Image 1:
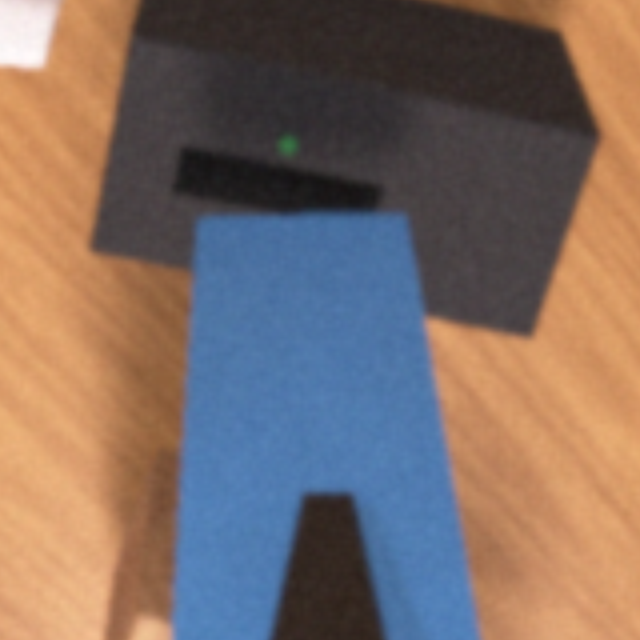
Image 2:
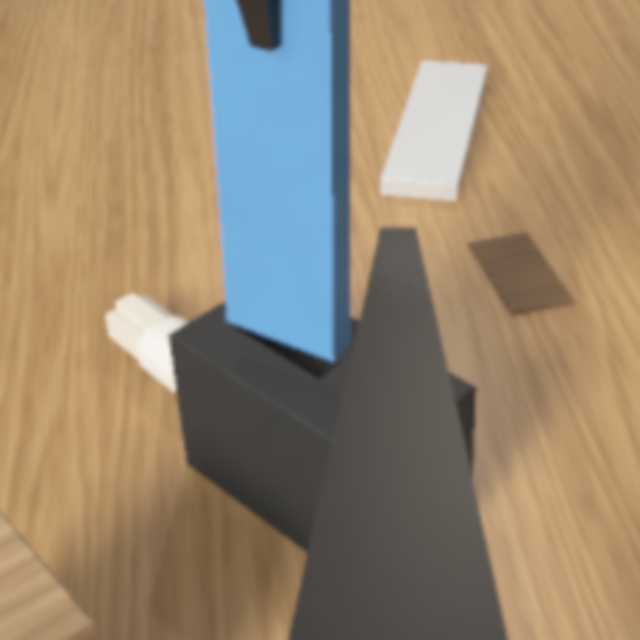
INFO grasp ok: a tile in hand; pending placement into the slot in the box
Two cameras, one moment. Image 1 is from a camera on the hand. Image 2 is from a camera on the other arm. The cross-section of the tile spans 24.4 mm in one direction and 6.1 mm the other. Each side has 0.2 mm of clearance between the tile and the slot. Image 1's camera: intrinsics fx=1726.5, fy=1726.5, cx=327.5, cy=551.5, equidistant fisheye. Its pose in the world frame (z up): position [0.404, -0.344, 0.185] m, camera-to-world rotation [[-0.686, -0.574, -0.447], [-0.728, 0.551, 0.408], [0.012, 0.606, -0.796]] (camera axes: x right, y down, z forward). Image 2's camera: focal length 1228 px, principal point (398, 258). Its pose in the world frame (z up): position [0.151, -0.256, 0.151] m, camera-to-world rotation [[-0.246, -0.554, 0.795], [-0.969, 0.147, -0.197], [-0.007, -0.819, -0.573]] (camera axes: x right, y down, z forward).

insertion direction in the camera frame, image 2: [0.01, 0.82, 0.57]

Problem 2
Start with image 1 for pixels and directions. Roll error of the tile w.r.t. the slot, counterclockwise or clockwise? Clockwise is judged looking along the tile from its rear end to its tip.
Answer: counterclockwise

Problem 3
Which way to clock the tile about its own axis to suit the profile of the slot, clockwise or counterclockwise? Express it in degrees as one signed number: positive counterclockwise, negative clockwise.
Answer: -13.2
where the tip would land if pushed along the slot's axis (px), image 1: (302, 213)

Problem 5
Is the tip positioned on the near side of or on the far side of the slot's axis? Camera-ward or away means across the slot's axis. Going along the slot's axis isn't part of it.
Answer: far side

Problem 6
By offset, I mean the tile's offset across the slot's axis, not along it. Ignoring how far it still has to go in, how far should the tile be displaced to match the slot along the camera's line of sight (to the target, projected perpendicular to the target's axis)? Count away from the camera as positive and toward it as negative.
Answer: -3.3 mm
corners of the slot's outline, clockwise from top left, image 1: (181, 145), (384, 186), (371, 232), (171, 192)
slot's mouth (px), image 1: (277, 189)
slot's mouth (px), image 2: (286, 344)
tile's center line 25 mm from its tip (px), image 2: (284, 225)
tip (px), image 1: (302, 237)
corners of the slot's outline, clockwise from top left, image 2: (233, 326), (257, 312), (342, 363), (318, 379)
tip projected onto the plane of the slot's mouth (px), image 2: (289, 358)
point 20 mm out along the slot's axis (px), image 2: (280, 263)
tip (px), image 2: (287, 332)

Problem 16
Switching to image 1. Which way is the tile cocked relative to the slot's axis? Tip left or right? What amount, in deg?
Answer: left, 1.4°
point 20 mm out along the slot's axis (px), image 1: (275, 266)
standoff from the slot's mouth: 6.5 mm
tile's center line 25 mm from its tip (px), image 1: (307, 340)

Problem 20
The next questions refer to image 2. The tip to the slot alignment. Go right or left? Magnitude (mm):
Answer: left, 0.4 mm
